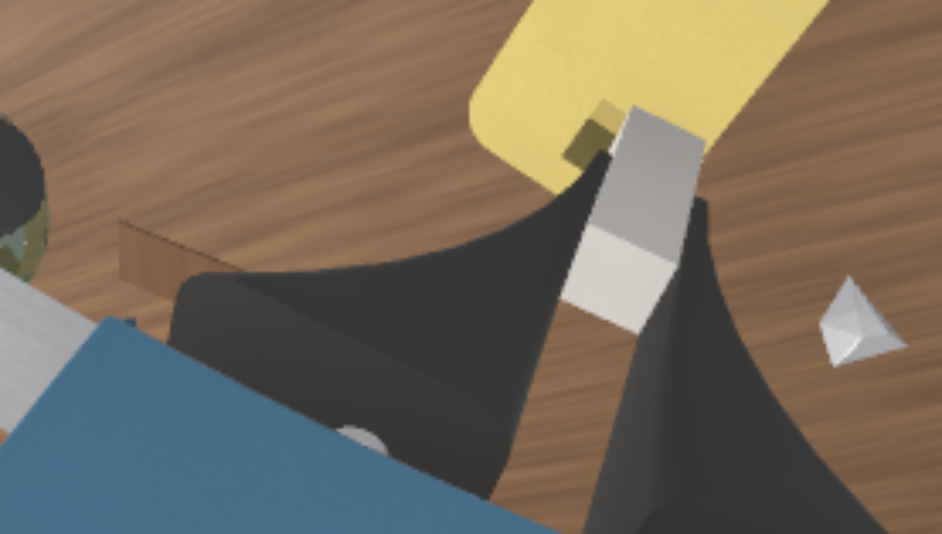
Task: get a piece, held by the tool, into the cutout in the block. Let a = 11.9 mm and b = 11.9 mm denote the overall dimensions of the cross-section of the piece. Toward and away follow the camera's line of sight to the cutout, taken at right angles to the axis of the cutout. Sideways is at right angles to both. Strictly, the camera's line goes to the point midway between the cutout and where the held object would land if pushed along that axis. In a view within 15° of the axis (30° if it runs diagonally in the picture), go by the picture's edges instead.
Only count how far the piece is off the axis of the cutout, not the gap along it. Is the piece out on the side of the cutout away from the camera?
No
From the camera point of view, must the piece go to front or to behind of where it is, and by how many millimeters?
To behind, 4.9 mm
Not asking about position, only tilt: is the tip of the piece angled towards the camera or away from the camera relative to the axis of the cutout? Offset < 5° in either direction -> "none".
none
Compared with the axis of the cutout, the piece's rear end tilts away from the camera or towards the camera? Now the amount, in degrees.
away, 0.1°
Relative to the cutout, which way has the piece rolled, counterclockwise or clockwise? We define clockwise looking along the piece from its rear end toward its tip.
counterclockwise
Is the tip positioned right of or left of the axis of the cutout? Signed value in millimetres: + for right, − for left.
5.6
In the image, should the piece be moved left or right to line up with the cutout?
Left
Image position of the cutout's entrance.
x=615, y=150
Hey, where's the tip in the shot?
x=652, y=154
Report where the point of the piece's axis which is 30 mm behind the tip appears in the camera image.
x=618, y=266
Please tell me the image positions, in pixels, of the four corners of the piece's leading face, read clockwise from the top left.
x=632, y=104, x=706, y=140, x=671, y=202, x=600, y=168
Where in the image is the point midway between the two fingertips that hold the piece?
x=636, y=207
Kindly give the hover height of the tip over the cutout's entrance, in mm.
6.1 mm
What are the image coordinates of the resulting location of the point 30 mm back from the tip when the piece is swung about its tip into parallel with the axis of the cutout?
x=616, y=265
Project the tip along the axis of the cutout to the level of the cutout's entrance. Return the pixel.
x=658, y=136
